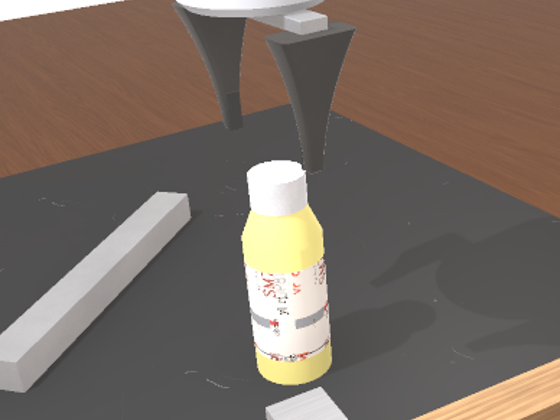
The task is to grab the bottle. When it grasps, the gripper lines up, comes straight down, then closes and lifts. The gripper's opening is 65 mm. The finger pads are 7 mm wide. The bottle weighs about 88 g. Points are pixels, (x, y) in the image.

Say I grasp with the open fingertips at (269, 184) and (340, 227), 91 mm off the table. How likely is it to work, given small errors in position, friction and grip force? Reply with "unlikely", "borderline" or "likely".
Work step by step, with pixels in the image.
Way in: clear.
The fingers overlap it by 21 mm from their tips.
They meet a corner or a slope.
That's too steep for friction to hold.
Answer: unlikely
